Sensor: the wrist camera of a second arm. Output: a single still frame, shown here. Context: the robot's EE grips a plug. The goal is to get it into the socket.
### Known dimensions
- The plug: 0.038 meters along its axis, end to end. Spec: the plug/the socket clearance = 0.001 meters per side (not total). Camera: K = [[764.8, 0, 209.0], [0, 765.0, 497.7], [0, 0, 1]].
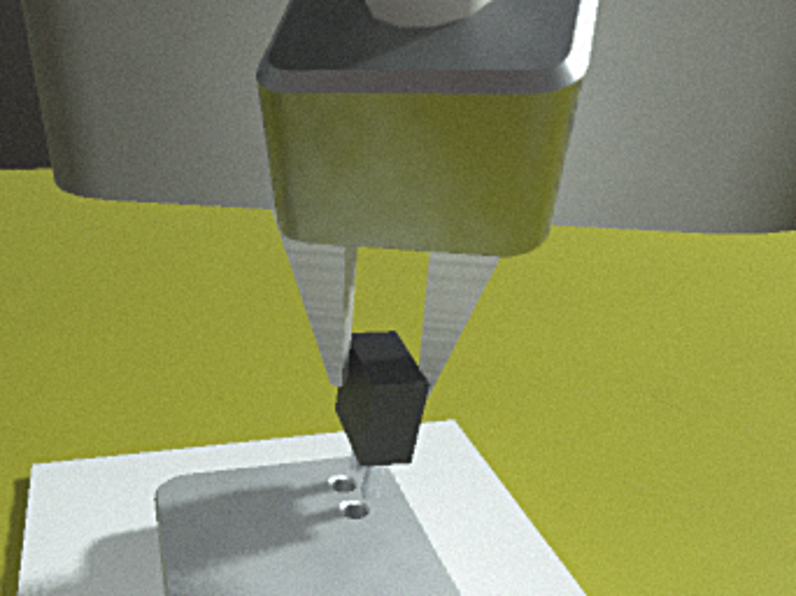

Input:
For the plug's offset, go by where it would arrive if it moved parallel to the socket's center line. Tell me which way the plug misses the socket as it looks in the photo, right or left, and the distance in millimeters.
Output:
Right, 3 millimeters
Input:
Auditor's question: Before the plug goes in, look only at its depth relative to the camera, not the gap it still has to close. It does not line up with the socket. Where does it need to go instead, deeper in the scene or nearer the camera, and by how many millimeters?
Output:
Nearer the camera, 2 mm
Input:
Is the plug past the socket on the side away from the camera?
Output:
Yes
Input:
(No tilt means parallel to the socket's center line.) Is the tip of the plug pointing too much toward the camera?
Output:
No
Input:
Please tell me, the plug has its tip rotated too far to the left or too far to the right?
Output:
Too far to the left.
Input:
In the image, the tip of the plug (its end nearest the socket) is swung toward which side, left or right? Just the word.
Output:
left
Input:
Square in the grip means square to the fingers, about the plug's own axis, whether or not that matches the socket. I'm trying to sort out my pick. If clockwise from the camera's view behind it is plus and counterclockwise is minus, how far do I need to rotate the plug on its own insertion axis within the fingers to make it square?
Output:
29°
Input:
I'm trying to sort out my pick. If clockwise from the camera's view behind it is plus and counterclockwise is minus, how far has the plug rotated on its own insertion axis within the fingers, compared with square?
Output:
-29°
